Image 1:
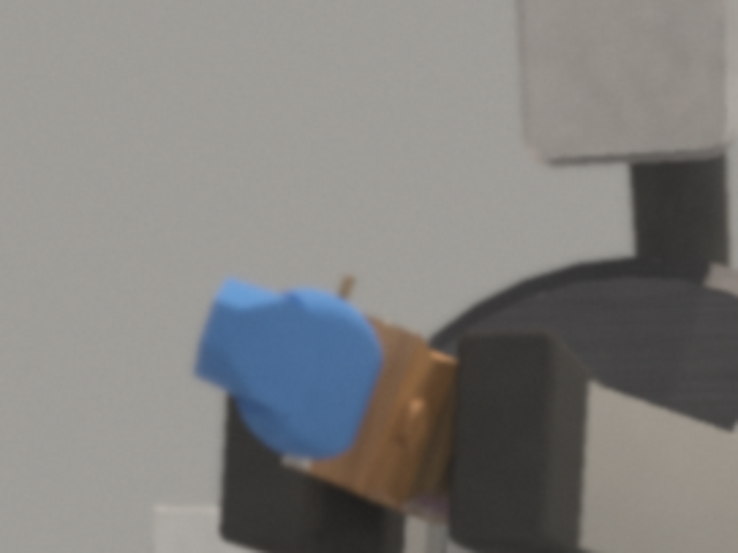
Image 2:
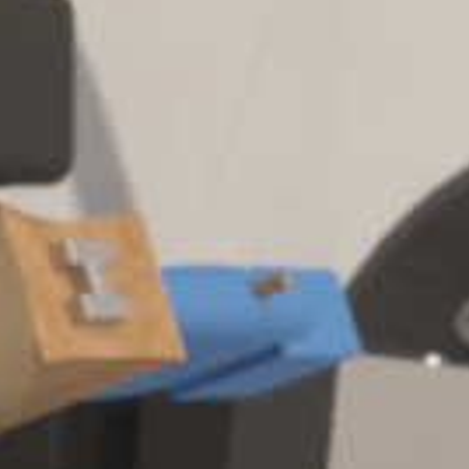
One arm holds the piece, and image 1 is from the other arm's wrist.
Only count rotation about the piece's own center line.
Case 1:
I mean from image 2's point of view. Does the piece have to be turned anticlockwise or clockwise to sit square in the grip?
clockwise

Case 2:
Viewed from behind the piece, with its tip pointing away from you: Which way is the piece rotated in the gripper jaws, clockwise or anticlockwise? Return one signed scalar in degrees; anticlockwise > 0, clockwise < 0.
19
